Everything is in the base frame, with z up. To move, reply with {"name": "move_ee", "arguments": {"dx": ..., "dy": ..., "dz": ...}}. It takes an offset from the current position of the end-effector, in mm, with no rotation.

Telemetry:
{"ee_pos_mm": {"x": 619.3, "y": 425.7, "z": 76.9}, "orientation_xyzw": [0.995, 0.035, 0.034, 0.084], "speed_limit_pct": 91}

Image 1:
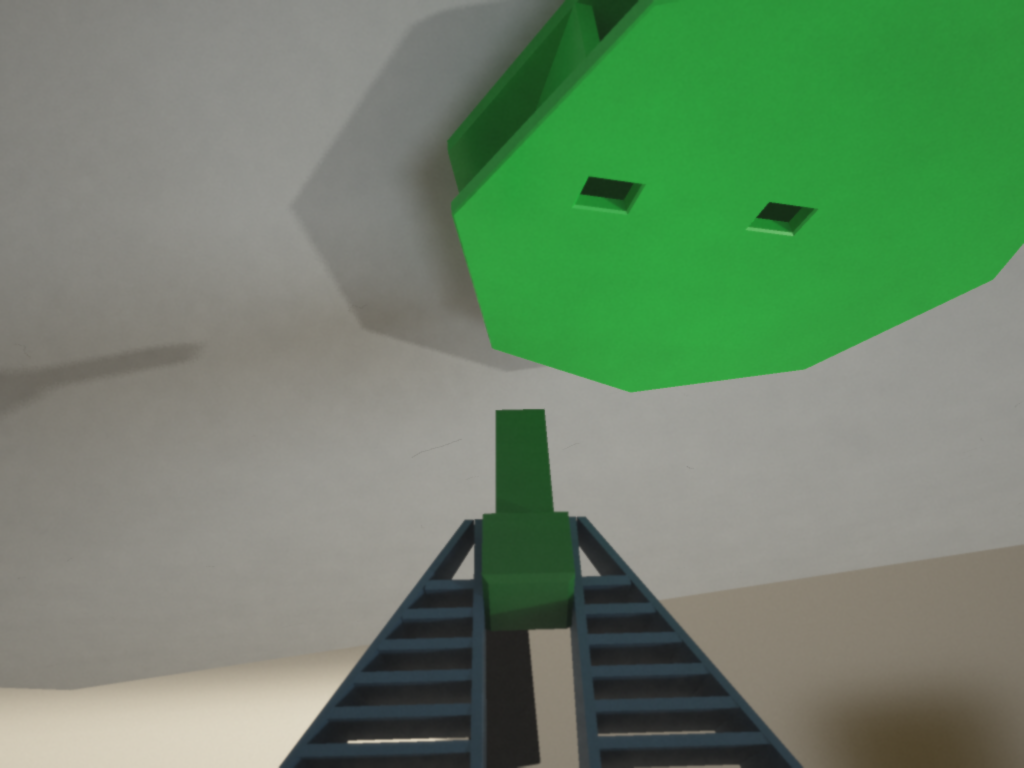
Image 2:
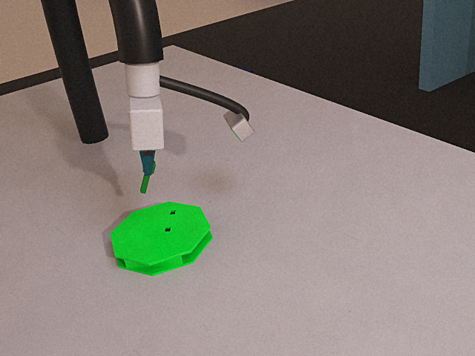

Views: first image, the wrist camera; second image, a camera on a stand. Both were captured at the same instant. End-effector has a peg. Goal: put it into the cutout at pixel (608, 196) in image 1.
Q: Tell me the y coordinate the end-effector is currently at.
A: 425.7 mm
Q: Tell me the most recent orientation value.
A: [0.995, 0.035, 0.034, 0.084]
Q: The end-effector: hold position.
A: {"name": "move_ee", "arguments": {"dx": 0.0, "dy": 0.0, "dz": 0.0}}
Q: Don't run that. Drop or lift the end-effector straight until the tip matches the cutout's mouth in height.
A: {"name": "move_ee", "arguments": {"dx": 0.0, "dy": 0.0, "dz": -30.2}}
